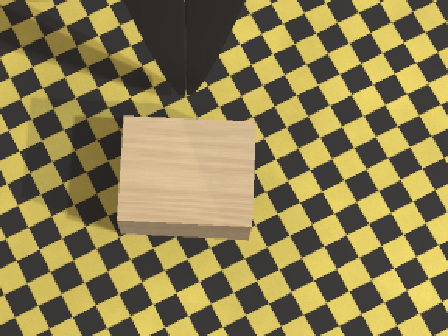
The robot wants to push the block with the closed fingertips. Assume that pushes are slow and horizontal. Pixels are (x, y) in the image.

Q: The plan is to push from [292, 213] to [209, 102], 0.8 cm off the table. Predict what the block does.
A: It slides, and turns counterclockwise by about 30° (seen from above).

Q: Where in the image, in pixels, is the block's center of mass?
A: [187, 179]

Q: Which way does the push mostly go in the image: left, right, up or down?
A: up
